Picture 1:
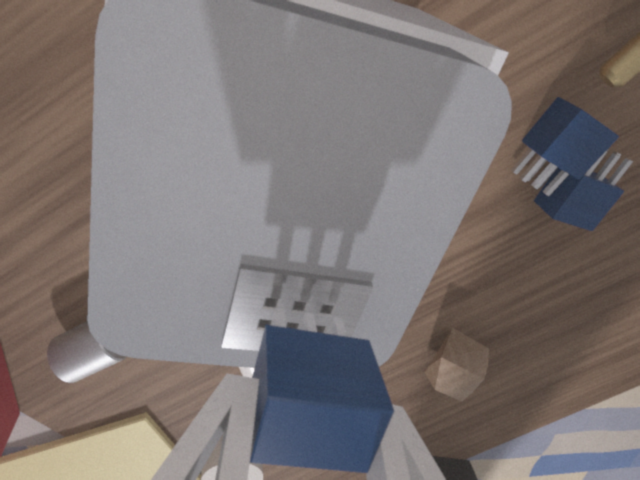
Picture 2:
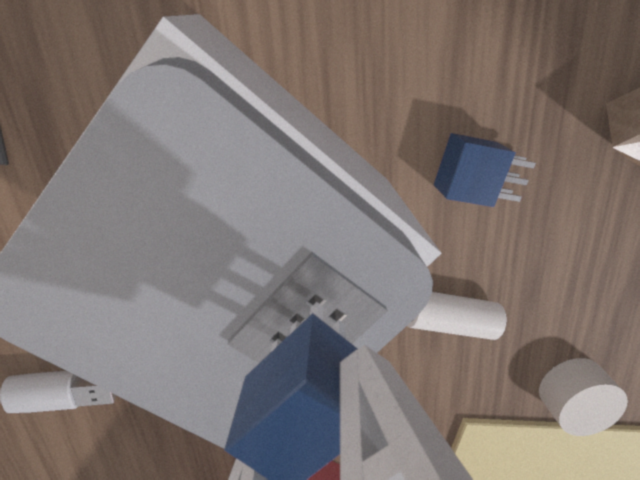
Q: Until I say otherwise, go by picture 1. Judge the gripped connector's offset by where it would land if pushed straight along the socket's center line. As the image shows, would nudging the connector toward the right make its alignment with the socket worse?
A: Yes
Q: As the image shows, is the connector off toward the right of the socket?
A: Yes
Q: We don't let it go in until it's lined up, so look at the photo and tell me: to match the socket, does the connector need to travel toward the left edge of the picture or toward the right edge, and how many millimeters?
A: Toward the left edge, 1.2 mm
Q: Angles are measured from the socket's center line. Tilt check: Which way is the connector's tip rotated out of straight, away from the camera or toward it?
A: The tip is rotated 9° away from the camera.
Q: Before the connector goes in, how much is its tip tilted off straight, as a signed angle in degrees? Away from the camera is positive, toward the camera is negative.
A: +9°
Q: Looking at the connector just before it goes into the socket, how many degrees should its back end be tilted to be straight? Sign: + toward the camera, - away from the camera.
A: -9°
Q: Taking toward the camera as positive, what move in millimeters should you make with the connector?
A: -0.6 mm
